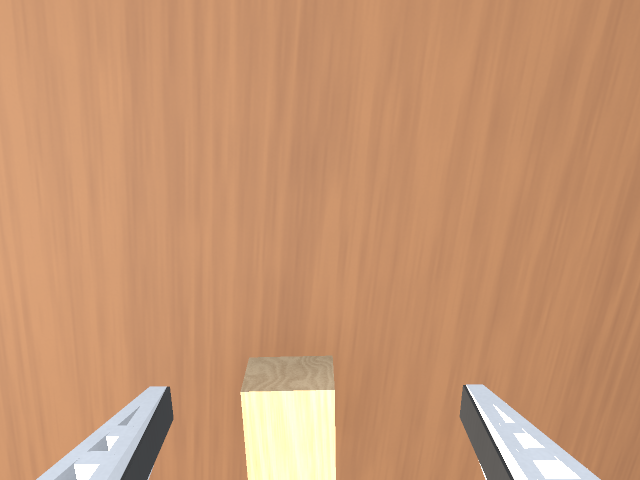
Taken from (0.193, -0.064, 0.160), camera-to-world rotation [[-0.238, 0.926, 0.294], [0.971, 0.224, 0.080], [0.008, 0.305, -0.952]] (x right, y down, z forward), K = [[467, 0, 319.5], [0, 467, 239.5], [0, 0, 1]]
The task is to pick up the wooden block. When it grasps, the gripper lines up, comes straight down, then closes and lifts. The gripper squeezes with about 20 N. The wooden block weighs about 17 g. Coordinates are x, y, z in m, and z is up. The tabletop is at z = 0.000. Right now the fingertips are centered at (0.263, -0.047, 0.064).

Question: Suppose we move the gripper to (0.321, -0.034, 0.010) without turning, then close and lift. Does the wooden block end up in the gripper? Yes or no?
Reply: Yes
